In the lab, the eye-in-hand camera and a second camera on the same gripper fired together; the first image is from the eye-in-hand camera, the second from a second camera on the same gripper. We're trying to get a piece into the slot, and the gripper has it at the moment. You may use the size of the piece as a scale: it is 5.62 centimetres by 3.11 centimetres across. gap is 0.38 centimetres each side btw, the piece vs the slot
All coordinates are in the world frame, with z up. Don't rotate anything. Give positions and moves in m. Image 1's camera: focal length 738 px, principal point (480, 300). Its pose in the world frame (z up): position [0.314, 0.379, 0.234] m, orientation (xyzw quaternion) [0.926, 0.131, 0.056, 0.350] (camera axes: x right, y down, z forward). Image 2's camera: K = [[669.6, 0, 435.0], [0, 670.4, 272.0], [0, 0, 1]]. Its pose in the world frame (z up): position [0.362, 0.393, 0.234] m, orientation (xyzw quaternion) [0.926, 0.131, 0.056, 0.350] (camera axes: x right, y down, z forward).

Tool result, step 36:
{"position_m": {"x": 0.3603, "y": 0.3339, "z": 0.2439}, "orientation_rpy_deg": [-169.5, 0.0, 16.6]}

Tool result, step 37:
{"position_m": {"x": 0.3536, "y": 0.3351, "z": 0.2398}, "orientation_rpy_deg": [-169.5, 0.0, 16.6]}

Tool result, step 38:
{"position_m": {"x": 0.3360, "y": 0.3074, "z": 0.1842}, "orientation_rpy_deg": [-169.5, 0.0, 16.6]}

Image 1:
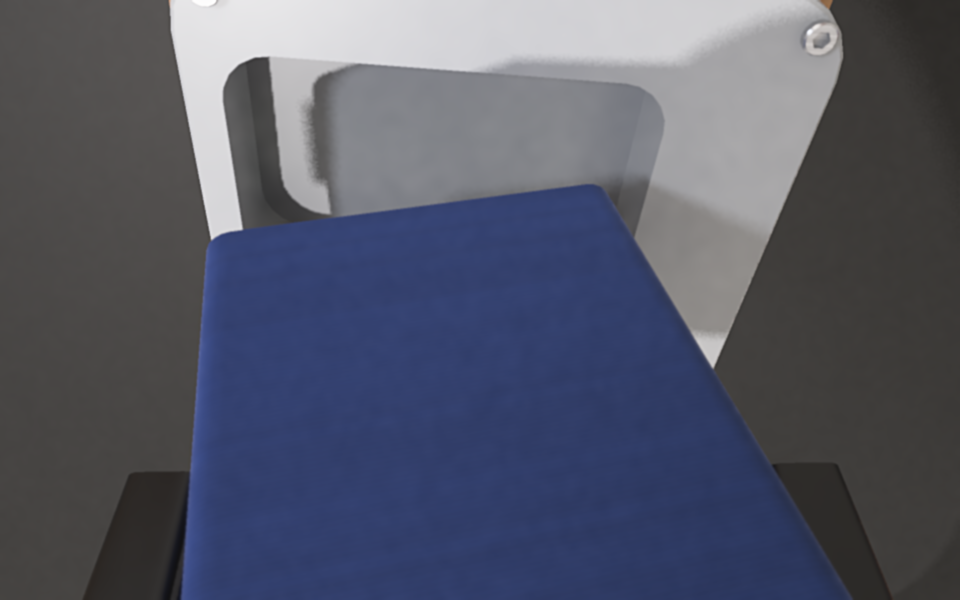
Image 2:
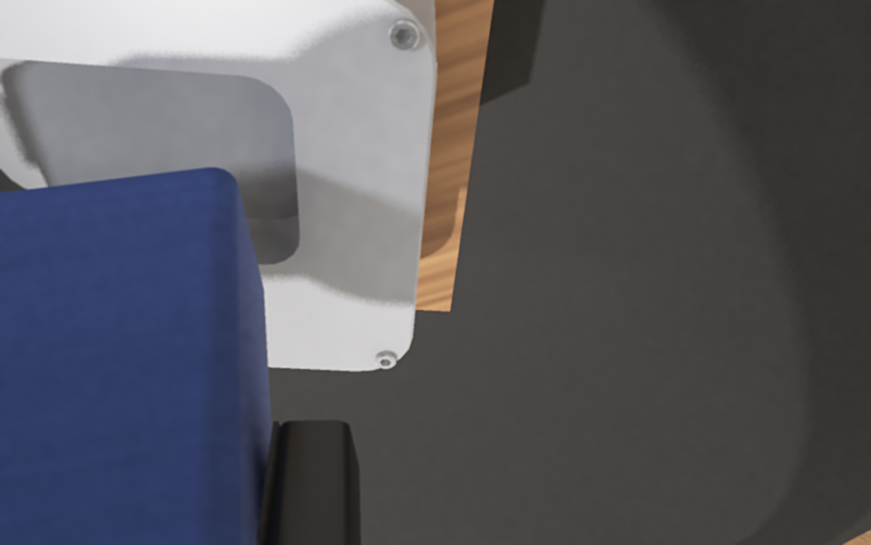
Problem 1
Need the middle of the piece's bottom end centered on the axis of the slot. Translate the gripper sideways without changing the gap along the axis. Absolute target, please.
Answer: {"x": 0.3366, "y": 0.3173, "z": 0.1842}
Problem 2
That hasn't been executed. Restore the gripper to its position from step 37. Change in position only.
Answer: {"x": 0.0176, "y": 0.0277, "z": 0.0556}
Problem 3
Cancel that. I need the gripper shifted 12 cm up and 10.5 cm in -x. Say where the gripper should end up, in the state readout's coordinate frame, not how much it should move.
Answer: {"x": 0.2310, "y": 0.3074, "z": 0.3042}
